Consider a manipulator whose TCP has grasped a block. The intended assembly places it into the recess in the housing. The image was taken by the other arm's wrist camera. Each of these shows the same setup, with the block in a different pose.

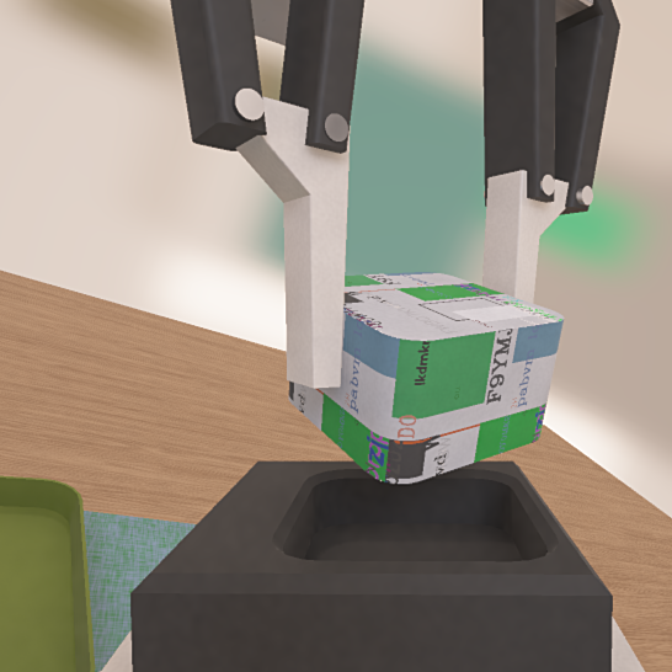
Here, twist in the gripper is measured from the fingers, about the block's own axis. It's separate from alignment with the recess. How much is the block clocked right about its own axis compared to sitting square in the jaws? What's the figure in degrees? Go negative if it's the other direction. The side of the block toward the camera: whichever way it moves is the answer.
1
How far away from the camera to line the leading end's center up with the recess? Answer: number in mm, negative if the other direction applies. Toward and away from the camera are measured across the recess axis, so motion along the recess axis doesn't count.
-6.4
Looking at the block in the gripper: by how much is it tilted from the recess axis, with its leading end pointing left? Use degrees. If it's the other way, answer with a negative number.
6
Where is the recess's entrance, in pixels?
(413, 504)

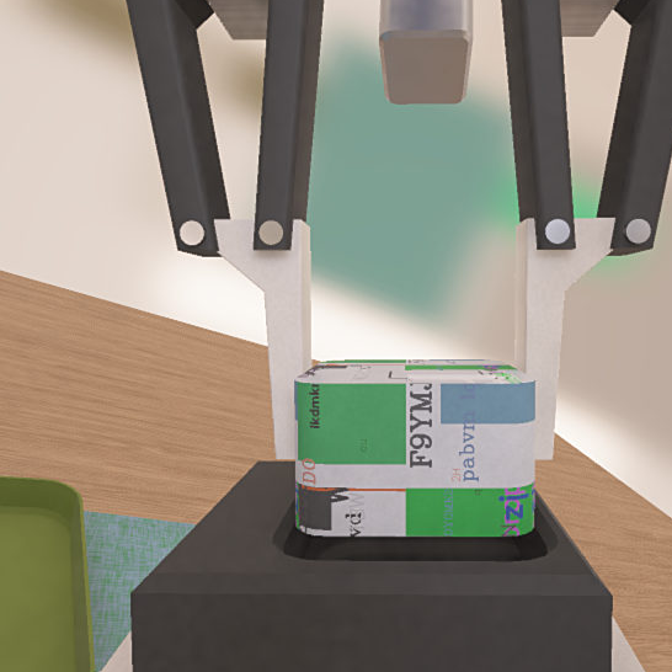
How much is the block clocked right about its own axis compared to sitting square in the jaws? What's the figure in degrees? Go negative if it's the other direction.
0
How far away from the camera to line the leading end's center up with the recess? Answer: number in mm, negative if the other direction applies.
0.0
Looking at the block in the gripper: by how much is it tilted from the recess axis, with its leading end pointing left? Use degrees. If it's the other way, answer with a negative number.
0
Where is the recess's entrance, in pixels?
(413, 504)

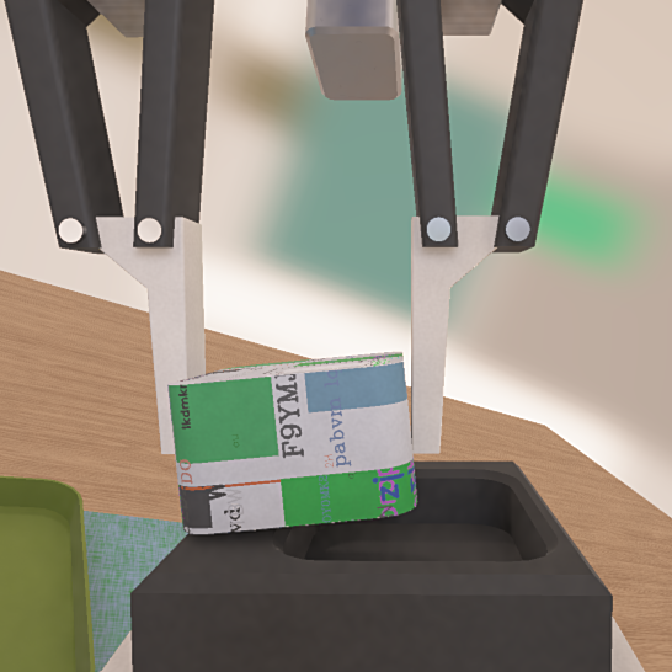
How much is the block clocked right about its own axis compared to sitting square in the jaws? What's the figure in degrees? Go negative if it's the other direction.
0
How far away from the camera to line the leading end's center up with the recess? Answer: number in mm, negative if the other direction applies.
-2.9
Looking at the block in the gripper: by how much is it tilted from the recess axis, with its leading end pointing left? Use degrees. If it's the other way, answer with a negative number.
-5
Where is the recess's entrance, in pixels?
(413, 504)

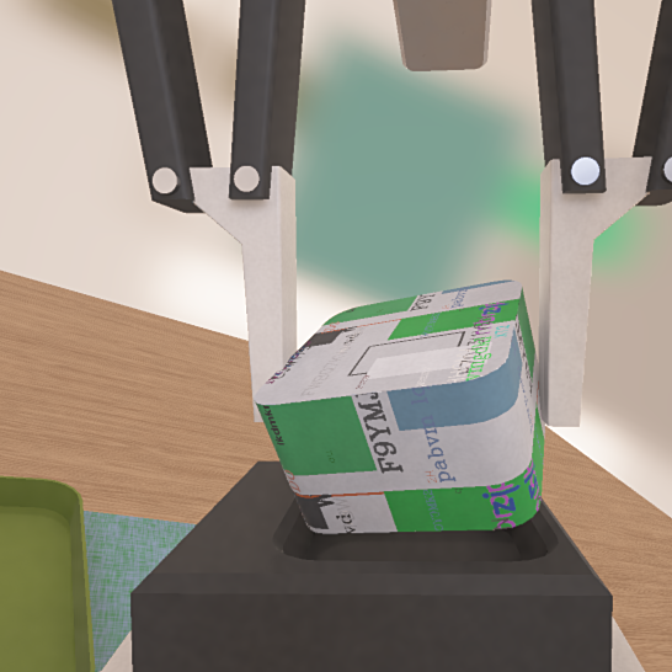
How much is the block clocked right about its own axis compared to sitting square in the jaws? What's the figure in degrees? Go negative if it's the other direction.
-11
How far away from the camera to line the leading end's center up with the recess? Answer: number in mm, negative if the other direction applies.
5.3
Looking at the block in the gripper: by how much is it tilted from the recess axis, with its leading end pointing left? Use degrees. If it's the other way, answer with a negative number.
-15
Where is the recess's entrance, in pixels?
(413, 504)

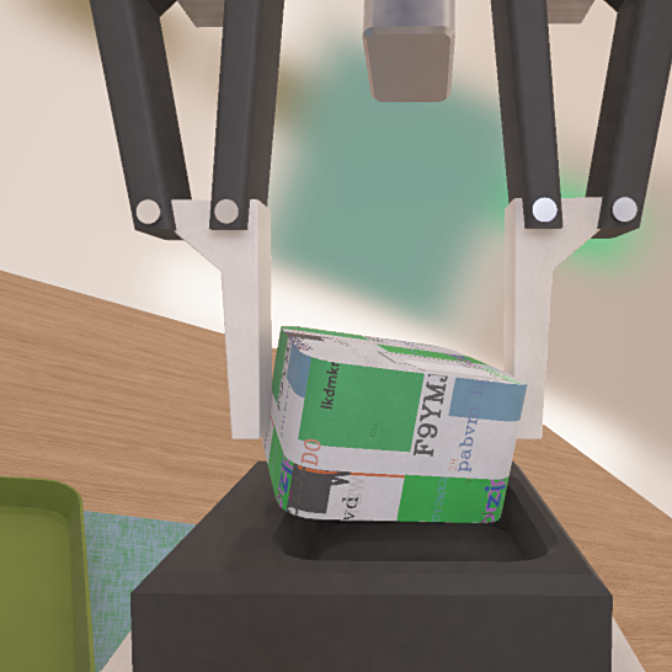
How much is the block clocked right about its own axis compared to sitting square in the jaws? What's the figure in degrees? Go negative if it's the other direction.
19
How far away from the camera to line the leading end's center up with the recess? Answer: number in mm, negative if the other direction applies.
-0.6
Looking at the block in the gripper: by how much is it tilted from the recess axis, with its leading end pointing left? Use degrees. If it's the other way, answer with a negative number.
10
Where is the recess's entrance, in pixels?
(413, 504)

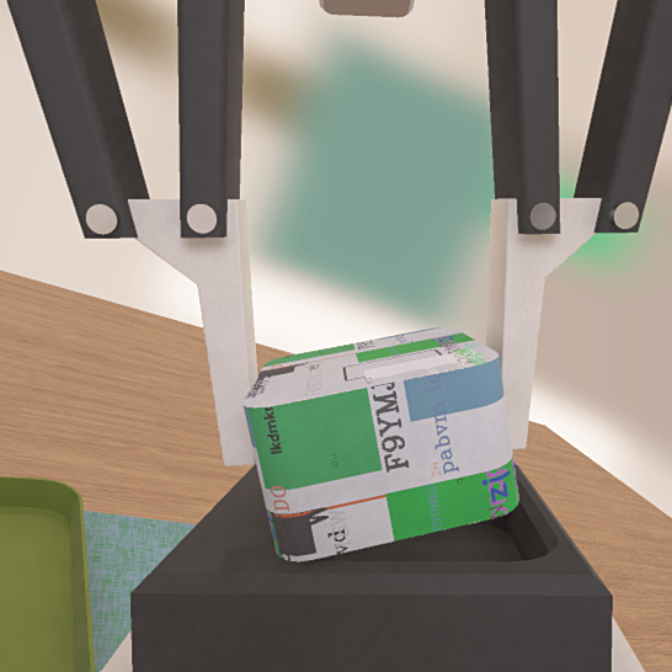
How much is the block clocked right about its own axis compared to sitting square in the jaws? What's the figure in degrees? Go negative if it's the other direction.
1
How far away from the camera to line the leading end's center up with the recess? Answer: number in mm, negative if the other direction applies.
4.1
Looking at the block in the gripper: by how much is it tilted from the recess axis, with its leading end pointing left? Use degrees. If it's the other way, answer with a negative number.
-9
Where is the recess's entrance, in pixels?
(413, 504)

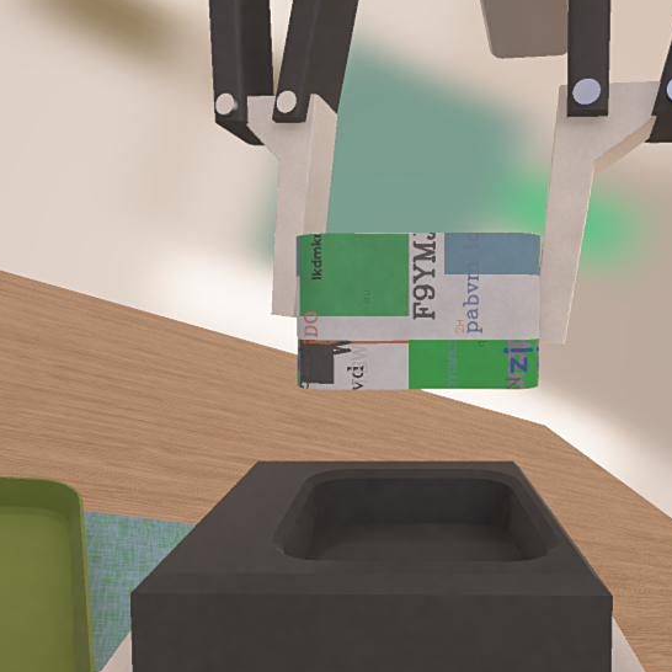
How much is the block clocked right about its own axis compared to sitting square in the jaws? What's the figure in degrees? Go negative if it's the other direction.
17
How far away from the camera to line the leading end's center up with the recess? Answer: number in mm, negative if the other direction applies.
-0.1
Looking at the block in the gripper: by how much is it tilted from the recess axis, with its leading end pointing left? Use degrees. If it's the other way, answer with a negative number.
0
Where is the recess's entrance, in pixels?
(413, 504)

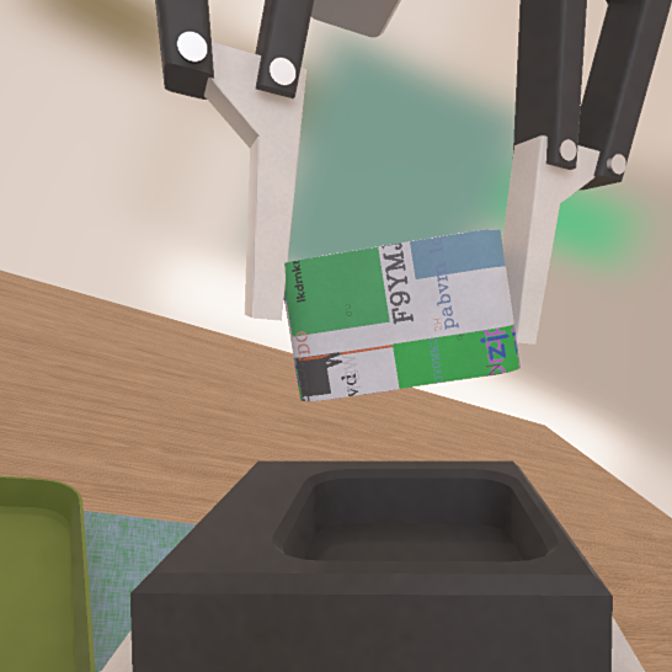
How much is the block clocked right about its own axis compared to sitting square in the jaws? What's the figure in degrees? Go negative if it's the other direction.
-27
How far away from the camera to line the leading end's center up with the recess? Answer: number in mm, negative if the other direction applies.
-8.0
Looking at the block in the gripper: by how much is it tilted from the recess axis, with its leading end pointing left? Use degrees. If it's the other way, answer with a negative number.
-9
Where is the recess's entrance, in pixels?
(413, 504)
